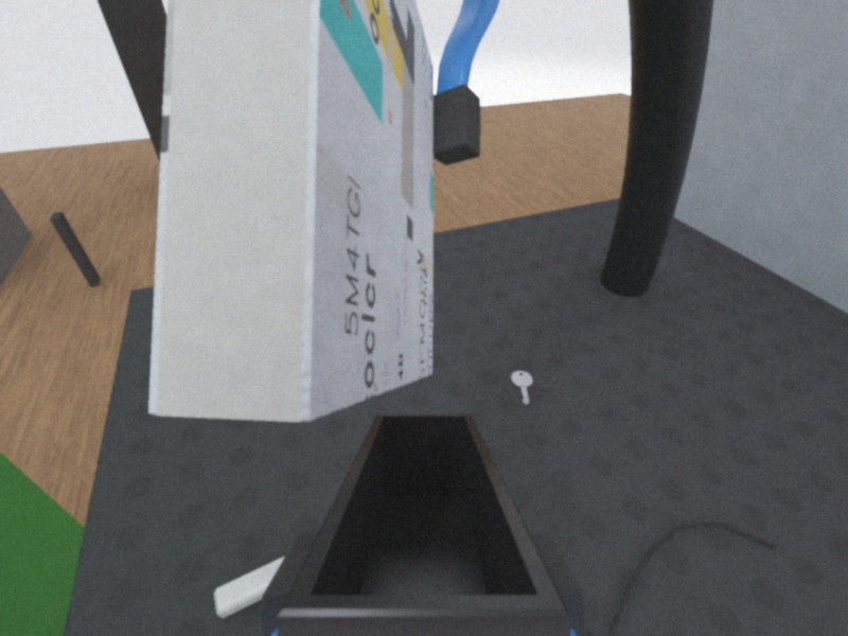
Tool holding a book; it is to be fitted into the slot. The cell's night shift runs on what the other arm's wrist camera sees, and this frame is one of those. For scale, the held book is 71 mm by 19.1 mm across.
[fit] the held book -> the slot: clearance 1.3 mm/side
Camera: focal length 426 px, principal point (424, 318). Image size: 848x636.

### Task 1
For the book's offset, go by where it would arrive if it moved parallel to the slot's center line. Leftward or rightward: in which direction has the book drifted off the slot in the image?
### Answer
Leftward
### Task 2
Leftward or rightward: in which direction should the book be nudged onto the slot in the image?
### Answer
Rightward
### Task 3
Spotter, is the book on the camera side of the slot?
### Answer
No
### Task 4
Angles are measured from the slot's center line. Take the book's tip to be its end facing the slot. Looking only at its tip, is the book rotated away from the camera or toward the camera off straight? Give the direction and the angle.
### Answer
Toward the camera, 3°
